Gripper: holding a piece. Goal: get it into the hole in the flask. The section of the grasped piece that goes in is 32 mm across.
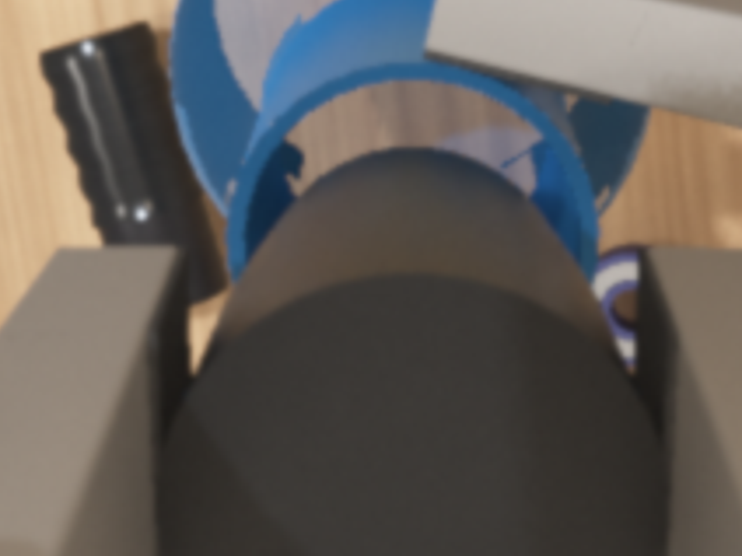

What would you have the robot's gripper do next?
It's lined up and straight, so push it straight in.
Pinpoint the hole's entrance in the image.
(412, 245)
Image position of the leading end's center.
(412, 291)
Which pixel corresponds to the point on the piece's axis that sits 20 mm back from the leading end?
(412, 374)
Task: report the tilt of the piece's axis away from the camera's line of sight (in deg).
19
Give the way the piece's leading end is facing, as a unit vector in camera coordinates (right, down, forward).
[0.00, -0.31, 0.95]
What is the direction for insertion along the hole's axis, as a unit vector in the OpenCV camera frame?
[0.00, -0.31, 0.95]
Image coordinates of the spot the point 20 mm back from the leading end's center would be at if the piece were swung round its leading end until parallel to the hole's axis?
(412, 374)
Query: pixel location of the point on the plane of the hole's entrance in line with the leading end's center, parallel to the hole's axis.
(412, 245)
